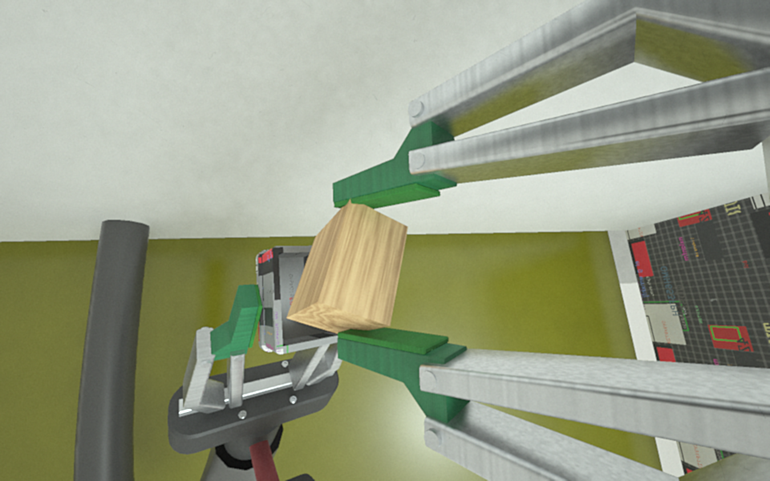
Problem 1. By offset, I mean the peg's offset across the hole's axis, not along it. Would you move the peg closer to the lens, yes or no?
Yes

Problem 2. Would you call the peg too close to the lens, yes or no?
No

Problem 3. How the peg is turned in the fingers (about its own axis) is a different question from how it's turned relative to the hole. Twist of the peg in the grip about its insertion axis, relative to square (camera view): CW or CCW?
CW

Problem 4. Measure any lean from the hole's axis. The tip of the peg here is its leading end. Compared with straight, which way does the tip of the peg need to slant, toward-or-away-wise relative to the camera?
Toward the camera

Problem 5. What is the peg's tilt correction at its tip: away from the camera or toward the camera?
The tip needs 2° toward the camera.

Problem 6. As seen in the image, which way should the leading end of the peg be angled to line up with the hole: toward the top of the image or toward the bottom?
top

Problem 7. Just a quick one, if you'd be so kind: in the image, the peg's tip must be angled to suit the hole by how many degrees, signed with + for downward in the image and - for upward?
-9°

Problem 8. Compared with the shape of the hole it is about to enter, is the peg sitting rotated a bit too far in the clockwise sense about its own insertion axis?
Yes

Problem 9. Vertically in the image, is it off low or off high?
High
